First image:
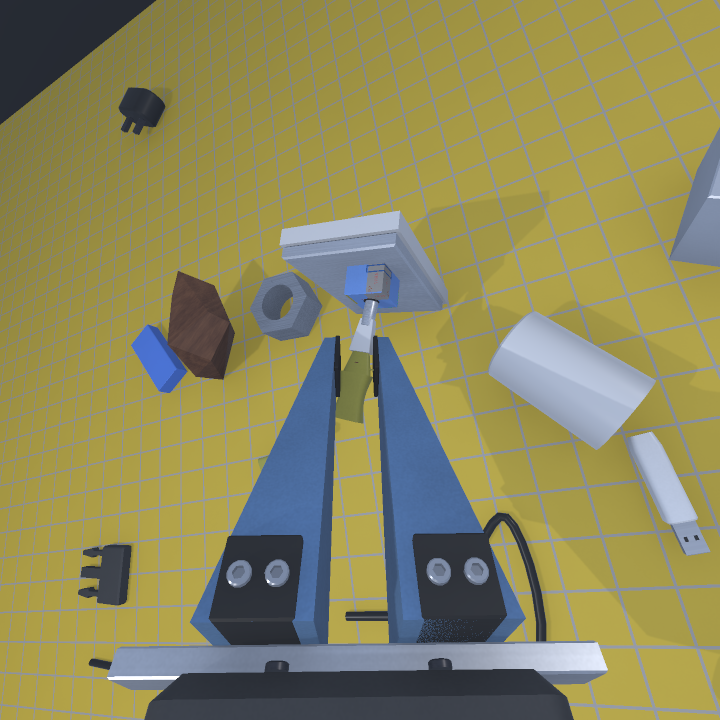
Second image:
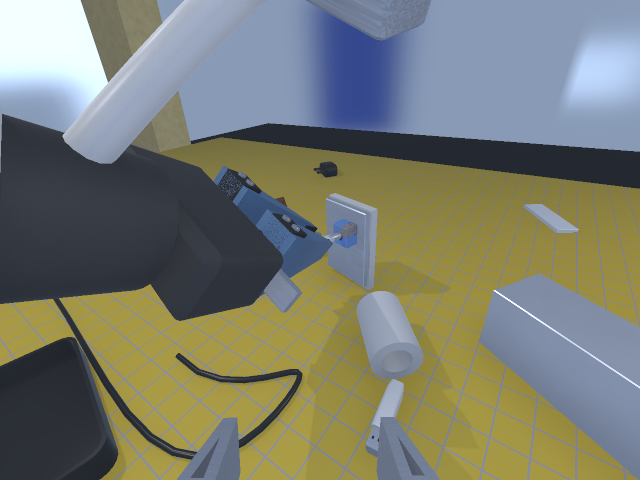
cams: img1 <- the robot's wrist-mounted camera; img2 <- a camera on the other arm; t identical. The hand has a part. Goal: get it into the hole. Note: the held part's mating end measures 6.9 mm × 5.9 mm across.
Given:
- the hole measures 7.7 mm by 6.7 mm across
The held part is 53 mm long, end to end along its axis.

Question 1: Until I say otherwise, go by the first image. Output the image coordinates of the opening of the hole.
(371, 301)
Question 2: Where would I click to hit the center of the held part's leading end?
(372, 301)
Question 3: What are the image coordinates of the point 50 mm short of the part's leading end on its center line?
(348, 412)
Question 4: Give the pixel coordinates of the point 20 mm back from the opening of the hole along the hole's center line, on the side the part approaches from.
(367, 344)
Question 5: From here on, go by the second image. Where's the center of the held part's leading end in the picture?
(339, 235)
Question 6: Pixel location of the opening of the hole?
(339, 235)
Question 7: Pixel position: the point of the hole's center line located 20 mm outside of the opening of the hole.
(323, 243)
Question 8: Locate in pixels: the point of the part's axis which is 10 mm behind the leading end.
(330, 238)
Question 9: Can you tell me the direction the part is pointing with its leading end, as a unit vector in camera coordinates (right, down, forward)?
[0.85, -0.31, 0.42]
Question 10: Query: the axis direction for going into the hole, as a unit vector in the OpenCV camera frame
[0.77, -0.34, 0.54]
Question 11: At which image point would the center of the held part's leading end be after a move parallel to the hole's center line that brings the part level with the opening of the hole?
(340, 234)
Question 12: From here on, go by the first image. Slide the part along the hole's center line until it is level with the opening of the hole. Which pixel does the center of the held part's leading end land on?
(372, 299)
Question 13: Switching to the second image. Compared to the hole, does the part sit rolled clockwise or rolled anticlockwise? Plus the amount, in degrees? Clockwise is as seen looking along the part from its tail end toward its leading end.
Can't tell exactly from this view: somewhere between 25 deg clockwise and 3 deg anticlockwise. I'd look again from closer, or from another side.
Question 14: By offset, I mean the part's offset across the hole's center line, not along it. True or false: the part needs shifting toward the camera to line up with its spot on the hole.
False
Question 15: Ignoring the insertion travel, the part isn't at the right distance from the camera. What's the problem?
It's too close to the camera.
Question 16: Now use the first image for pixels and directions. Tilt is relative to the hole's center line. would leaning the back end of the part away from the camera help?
no
